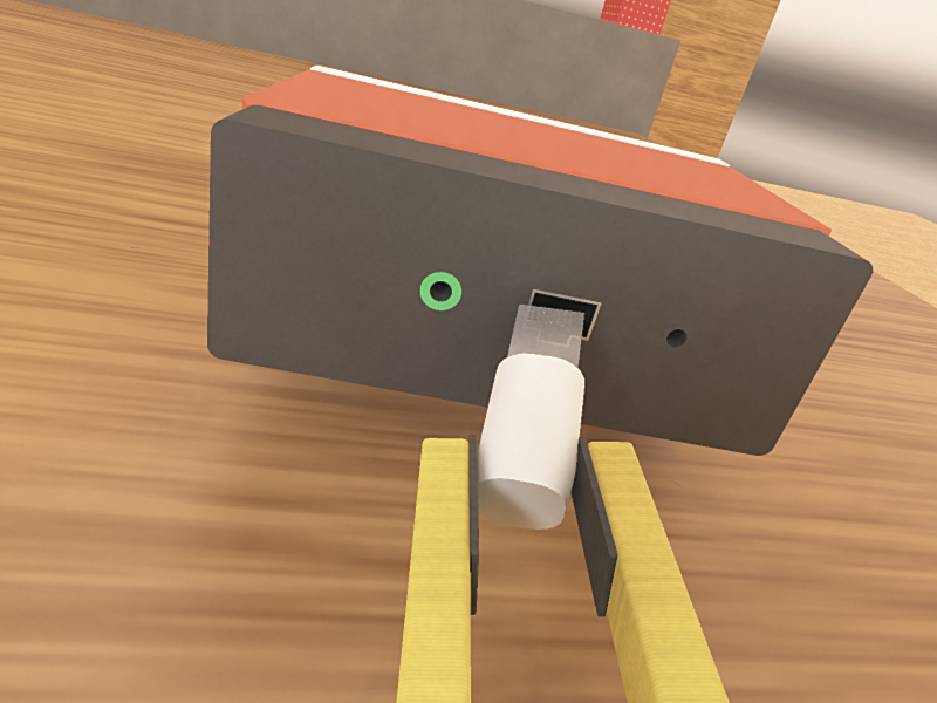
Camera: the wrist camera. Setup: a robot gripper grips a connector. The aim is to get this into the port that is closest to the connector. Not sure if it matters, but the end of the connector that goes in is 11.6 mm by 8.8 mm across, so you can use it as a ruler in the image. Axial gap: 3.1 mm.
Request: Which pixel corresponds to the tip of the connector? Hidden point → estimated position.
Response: (550, 321)

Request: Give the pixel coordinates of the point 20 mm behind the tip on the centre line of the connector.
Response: (535, 405)

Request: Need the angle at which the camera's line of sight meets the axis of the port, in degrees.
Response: 27

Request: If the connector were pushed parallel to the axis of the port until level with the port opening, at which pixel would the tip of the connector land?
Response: (548, 313)

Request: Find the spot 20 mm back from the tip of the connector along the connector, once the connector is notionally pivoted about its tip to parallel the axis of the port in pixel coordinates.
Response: (565, 378)

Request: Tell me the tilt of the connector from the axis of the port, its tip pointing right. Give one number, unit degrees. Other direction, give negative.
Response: +17

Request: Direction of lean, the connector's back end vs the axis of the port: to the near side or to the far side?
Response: Far side

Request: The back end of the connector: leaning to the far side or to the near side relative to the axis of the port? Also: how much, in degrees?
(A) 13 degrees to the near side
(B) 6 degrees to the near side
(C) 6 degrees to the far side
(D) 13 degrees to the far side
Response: D

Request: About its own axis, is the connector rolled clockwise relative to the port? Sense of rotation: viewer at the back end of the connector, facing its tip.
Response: No

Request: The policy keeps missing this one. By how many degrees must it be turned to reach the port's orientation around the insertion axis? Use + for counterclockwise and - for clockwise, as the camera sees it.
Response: -11°

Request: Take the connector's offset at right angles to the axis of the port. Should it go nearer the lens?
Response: No

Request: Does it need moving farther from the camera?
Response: Yes.
